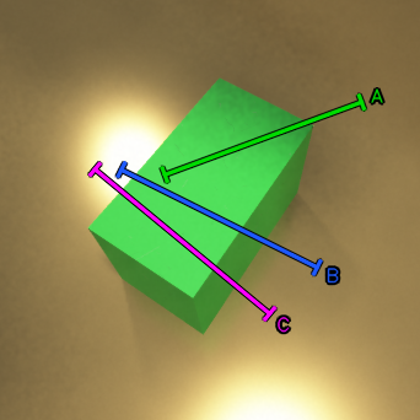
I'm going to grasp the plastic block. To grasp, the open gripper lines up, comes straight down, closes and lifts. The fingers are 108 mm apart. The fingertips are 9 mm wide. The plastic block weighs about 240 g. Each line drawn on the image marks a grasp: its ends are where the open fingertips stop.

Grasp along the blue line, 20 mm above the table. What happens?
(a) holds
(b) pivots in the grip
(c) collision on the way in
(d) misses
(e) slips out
a
